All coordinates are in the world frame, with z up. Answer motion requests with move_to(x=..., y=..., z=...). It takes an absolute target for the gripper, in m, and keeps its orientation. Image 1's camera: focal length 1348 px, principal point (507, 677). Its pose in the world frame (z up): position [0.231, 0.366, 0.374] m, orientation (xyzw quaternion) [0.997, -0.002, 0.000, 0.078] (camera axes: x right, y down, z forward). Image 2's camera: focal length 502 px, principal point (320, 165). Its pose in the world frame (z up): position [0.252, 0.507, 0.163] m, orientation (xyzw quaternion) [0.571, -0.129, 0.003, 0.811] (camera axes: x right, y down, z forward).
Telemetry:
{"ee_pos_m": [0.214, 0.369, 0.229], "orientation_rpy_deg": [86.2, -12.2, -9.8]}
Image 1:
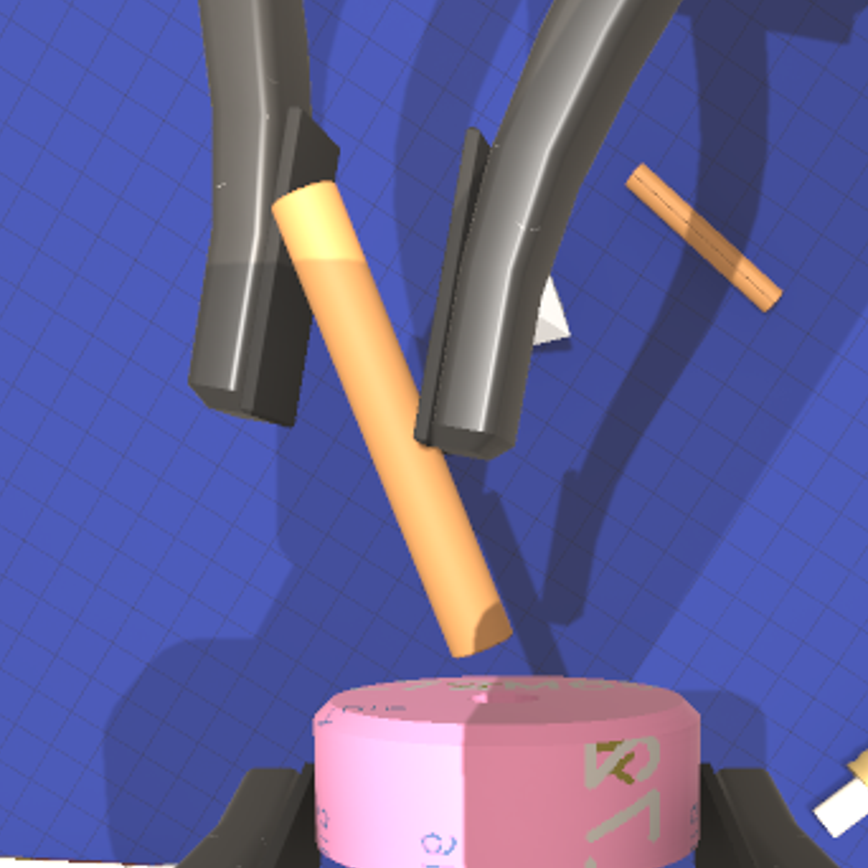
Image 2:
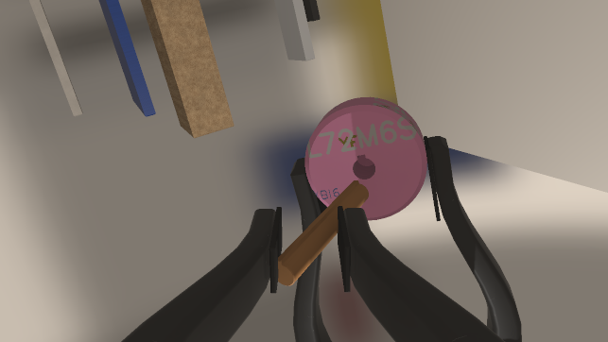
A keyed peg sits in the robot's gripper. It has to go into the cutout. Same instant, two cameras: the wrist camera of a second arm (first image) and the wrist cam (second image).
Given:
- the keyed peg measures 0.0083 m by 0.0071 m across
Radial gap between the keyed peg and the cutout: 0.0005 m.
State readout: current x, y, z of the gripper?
[0.214, 0.369, 0.229]
